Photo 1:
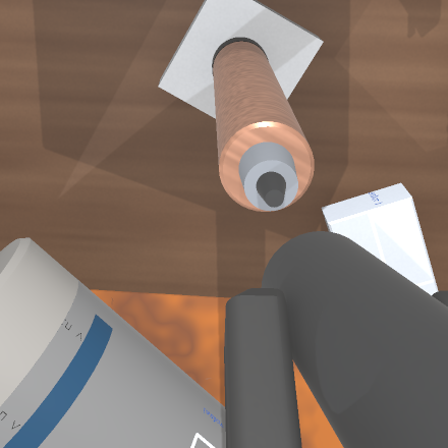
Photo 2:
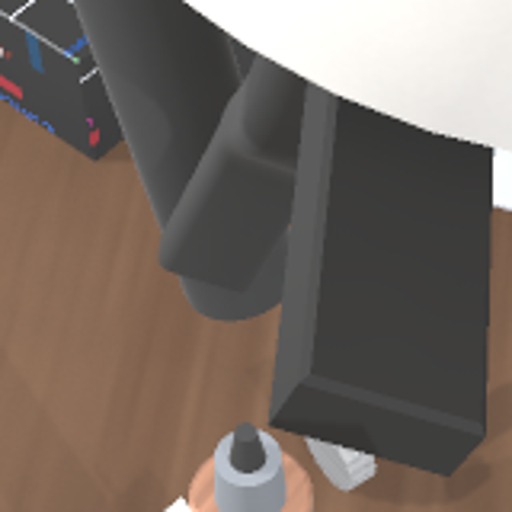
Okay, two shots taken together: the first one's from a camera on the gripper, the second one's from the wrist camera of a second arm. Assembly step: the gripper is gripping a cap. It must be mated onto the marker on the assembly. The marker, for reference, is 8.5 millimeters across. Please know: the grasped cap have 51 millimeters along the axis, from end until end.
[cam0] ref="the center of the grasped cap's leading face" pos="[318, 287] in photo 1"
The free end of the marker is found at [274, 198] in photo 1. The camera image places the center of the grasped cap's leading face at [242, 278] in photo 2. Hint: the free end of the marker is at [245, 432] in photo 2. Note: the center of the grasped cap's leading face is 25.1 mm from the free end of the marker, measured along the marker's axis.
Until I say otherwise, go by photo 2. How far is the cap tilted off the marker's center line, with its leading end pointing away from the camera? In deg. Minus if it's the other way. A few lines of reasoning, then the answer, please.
Leading end at [242, 278]
30 mm back along its center line: [163, 51]
If it were straight, that would be at [227, 70]
The difference has a component of 29.9 px further from the camera
At about 8.12 px/mm, that's 29.9 / 8.12 = 3.7 mm
Its back end leans asin(3.7 / 30) = 7° that way, so its leading end points nearer to the camera
So: -7
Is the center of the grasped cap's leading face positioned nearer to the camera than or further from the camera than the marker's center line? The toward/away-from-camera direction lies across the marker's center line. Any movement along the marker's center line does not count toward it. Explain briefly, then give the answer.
Photo 2: leading end at [242, 278], marker at [245, 432]
Photo 1: leading end at [318, 287], marker at [274, 198]
Let g be the gap along the axis, d the offset away from photo 2's camera, and s the offset to the right in photo 2
s ≈ 0.8 mm
In photo 2 it looks 15.4 mm out along the axis: 0.54 g + 0.84 d = 15.4
In photo 1 it looks 2.1 mm across the axis (right is positive): 0.99 d - 0.1 s = 2.1
Solving: g = 25.1 mm, d = 2.2 mm
So: Further
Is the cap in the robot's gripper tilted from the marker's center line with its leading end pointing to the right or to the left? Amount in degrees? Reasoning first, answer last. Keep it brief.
Leading end at [242, 278]
30 mm back along its center line: [163, 51]
If it were straight, that would be at [227, 70]
The difference has a component of 63.2 px to the left
At about 11.31 px/mm, that's 63.2 / 11.31 = 5.6 mm
Its back end leans asin(5.6 / 30) = 11° that way, so its leading end points to the right
So: 11° right
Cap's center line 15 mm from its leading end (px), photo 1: [363, 336]
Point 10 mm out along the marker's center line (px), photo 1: [281, 227]
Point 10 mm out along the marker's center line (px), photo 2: [241, 381]
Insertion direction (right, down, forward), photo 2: [0.05, 0.62, 0.78]
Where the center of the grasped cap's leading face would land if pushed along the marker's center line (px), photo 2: [252, 415]
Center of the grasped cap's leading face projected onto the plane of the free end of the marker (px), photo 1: [291, 202]
